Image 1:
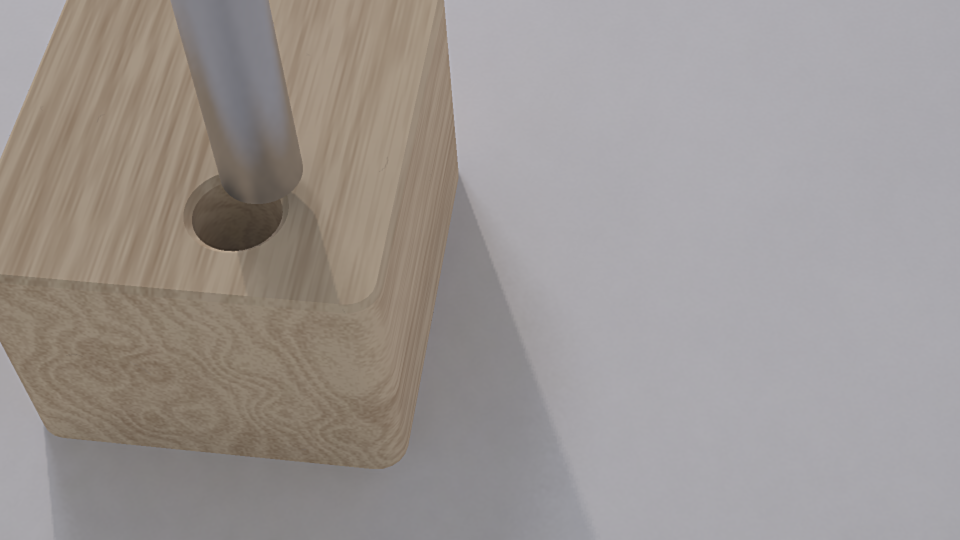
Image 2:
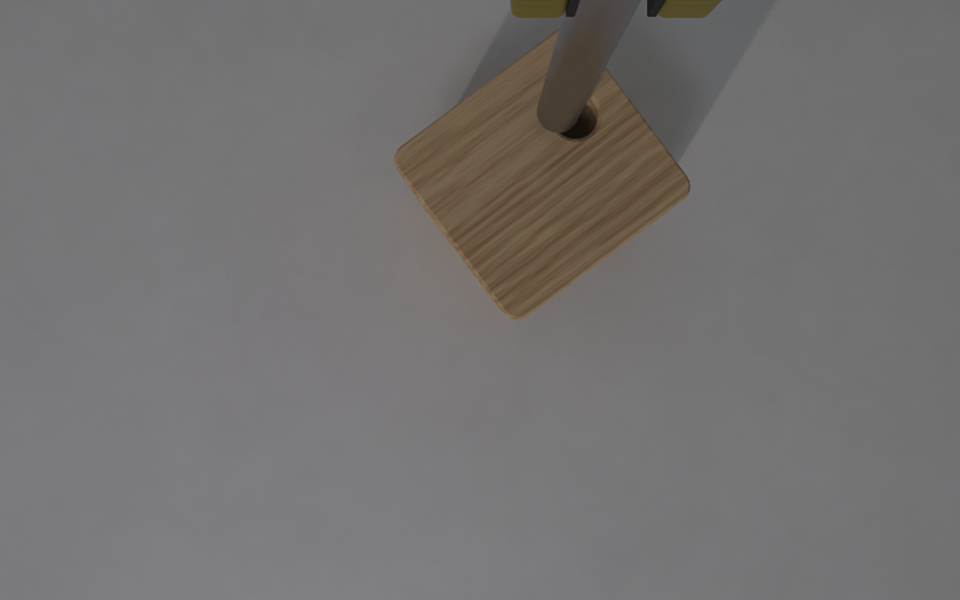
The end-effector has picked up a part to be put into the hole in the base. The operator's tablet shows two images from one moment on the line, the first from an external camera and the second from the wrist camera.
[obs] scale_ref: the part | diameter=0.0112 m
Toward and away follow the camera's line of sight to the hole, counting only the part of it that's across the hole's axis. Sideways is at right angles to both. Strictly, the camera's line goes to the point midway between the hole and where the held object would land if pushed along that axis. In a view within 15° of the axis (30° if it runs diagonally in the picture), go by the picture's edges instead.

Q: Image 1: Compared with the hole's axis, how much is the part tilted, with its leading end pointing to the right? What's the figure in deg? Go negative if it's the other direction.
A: 0

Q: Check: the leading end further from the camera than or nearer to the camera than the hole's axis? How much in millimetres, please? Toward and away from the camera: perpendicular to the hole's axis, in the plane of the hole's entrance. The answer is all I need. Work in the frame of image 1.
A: Further, 2.7 mm
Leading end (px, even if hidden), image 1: (263, 178)
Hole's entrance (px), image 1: (236, 210)
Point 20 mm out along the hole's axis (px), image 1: (208, 109)
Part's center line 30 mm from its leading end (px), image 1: (224, 17)
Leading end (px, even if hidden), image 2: (557, 113)
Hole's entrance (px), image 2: (576, 115)
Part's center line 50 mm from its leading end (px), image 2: (592, 25)
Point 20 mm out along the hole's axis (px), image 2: (589, 88)
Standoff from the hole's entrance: 2.0 mm
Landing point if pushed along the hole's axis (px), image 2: (556, 115)
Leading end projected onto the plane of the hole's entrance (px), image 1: (265, 187)
